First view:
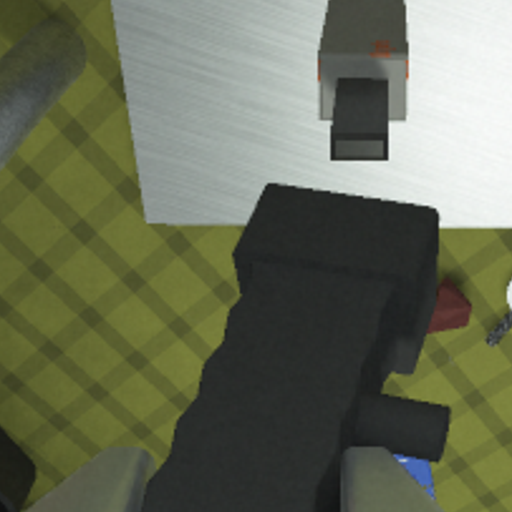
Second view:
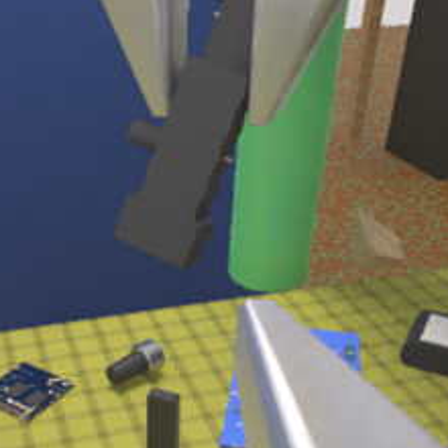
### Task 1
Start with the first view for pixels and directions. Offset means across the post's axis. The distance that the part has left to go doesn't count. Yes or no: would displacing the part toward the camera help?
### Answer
No
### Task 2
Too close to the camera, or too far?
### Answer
Too close.
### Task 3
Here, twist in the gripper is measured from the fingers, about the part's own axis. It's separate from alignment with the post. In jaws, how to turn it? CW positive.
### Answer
+3°
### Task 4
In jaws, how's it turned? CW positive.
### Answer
-3°
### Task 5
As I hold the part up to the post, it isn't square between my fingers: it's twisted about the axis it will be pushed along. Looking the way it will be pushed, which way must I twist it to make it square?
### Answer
Clockwise
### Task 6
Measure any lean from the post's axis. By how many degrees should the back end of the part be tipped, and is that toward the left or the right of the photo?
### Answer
13°, toward the right.
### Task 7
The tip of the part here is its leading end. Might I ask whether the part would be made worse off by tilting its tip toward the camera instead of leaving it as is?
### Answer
Yes
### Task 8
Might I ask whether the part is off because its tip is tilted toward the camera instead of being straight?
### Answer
Yes
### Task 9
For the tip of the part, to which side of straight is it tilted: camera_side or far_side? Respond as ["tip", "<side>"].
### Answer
["tip", "camera_side"]
